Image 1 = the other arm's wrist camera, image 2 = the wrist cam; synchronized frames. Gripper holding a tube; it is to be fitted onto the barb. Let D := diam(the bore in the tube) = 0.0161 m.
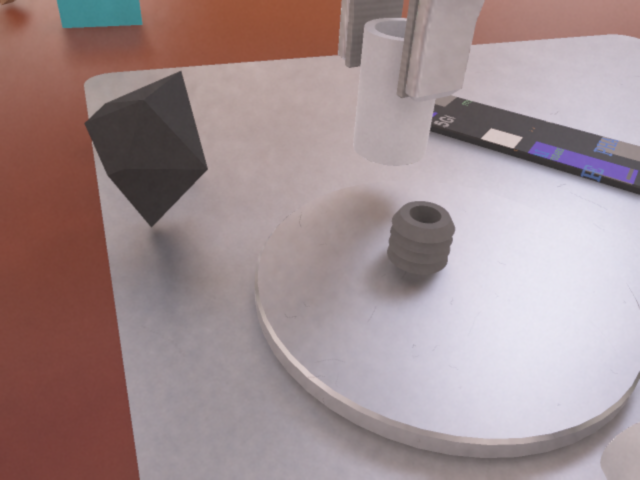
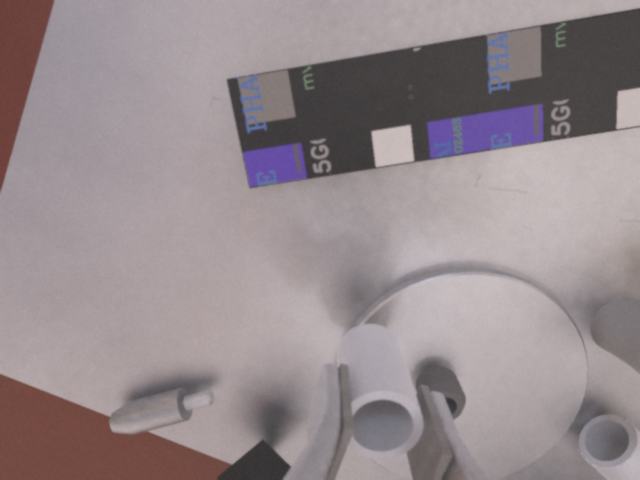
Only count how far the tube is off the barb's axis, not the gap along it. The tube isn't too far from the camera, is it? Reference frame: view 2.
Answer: No, it isn't.

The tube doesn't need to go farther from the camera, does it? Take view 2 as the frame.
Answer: Yes, it does.
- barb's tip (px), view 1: (425, 214)
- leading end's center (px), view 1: (389, 148)
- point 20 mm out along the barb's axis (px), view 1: (439, 139)
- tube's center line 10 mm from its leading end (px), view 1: (393, 116)
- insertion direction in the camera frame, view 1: [-0.05, 0.81, 0.59]
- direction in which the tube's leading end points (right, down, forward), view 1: [-0.05, 0.81, 0.59]
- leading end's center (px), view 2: (369, 352)
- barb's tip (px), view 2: (445, 407)
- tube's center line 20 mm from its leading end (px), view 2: (375, 390)
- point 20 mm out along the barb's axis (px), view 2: (462, 451)
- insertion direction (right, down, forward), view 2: [0.01, -0.30, 0.96]
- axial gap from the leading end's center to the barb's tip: 0 mm
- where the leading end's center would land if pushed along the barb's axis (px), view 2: (369, 352)
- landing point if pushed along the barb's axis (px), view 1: (389, 149)

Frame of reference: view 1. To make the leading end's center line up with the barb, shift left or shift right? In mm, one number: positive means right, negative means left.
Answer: 12

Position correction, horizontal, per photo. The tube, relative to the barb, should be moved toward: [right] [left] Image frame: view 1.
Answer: Right
